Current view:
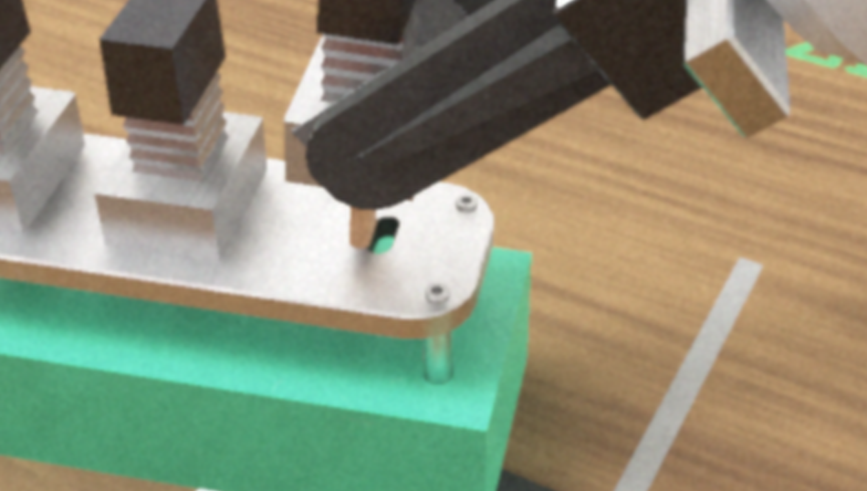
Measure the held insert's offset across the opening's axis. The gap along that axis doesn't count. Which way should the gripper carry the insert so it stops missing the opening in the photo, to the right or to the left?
It should carry it to the right.
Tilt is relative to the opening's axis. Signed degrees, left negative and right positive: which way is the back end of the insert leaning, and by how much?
+4.2°
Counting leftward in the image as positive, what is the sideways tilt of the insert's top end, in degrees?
-4.2°
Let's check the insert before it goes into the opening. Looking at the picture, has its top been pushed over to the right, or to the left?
Right
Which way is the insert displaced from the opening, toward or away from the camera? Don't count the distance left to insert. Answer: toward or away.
toward
